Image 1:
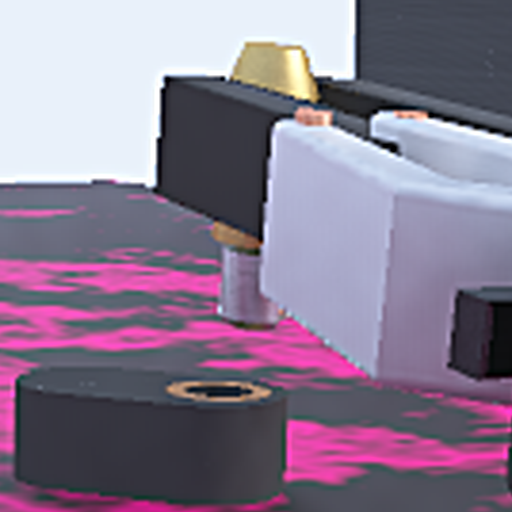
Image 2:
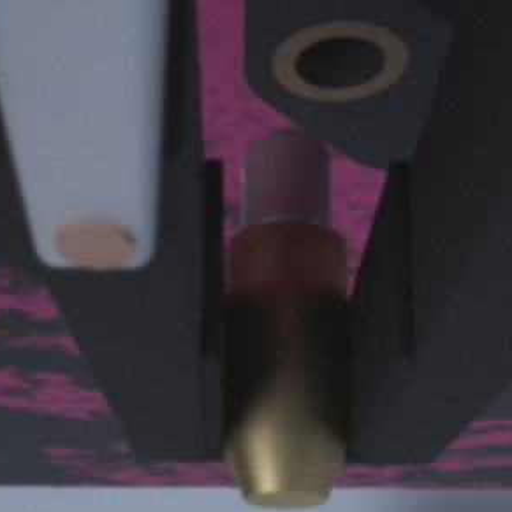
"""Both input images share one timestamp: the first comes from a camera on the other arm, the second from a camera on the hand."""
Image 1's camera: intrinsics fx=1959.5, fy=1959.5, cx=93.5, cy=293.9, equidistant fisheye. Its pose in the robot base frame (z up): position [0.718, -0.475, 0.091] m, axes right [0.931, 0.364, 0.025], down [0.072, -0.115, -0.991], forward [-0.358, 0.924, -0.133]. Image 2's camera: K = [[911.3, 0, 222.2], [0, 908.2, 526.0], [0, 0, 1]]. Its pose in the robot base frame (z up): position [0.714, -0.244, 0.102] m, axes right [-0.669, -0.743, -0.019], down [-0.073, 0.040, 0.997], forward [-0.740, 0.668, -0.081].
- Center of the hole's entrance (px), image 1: (218, 391)
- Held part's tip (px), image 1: (250, 324)
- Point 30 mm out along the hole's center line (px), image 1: (224, 203)
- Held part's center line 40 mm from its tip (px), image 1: (272, 77)
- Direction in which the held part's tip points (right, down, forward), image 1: [-0.07, 0.97, 0.23]
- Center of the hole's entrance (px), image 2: (339, 63)
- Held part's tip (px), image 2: (286, 147)
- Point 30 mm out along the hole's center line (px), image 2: (337, 299)
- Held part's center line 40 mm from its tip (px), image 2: (285, 457)
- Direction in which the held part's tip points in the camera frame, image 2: [0.02, -0.98, 0.19]
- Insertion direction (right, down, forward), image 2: [0.02, -1.00, 0.08]
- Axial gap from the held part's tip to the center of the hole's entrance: 10.3 mm
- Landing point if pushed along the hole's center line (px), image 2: (287, 68)
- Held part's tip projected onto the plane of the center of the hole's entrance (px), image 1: (248, 387)
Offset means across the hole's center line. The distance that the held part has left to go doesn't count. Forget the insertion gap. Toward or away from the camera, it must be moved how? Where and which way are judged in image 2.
Toward the camera
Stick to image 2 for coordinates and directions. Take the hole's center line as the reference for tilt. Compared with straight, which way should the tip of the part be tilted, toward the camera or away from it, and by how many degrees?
Toward the camera, 6°
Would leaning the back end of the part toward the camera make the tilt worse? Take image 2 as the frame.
Yes
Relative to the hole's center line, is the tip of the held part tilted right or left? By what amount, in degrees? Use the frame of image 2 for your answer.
Left, 1 degree
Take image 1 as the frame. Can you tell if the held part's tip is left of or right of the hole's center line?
Right
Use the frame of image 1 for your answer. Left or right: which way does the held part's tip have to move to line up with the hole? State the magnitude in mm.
Left, 4.8 mm
